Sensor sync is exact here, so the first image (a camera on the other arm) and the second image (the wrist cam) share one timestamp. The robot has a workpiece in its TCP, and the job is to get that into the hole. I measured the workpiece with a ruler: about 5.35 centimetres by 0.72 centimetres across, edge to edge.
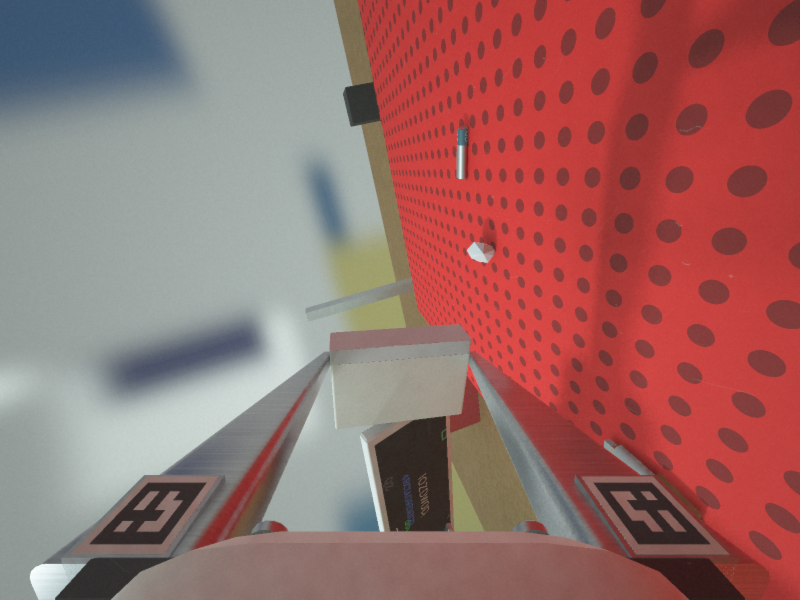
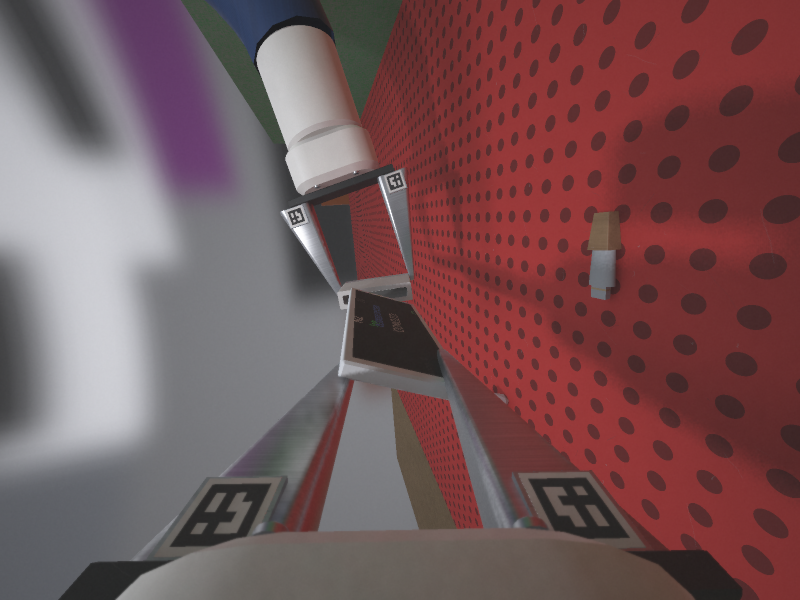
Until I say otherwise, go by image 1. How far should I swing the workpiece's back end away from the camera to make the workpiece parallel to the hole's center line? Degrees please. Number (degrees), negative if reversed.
-1.4
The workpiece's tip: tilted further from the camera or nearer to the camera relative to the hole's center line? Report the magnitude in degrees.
nearer, 1.4°
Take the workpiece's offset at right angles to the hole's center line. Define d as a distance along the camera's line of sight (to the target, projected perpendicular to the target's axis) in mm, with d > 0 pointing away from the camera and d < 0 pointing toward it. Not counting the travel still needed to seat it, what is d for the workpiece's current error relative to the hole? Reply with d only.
4
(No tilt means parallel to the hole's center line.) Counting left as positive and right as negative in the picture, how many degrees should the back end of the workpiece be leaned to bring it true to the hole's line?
7.0°
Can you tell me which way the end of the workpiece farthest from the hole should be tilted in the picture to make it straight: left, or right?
Left
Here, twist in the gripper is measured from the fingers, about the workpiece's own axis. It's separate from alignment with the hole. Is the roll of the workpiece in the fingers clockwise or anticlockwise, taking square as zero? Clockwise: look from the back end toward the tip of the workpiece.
clockwise
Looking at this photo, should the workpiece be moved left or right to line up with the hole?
It should be moved left.
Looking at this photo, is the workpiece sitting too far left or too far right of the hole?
It's sitting too far right.
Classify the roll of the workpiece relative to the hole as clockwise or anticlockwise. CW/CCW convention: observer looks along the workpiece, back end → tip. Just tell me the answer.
clockwise
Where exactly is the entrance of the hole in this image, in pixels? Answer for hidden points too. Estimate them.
(398, 409)
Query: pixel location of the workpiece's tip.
(407, 409)
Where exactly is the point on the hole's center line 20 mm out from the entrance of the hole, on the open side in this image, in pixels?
(397, 439)
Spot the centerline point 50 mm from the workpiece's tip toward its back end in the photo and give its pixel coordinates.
(414, 474)
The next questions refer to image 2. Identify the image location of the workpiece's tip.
(381, 299)
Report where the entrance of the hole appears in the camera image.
(375, 295)
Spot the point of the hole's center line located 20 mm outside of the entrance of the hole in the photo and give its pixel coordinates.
(373, 302)
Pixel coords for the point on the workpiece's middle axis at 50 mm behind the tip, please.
(387, 318)
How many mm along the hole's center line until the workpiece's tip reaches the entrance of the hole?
4 mm
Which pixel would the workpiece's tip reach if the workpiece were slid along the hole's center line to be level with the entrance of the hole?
(382, 298)
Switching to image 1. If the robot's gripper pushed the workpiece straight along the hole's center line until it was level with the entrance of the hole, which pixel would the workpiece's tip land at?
(407, 403)
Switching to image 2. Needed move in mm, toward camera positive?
1 mm
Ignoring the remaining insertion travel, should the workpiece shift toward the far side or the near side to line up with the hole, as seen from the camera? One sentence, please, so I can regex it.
It should shift toward the near side.
